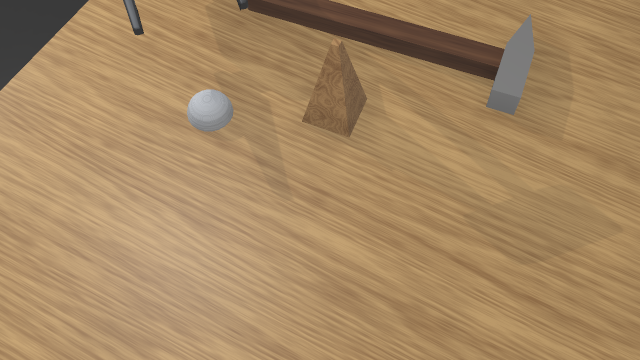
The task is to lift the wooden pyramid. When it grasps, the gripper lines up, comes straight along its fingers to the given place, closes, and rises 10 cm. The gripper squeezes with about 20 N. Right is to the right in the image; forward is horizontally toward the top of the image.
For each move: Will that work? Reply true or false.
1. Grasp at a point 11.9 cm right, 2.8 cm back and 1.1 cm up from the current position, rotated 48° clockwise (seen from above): false
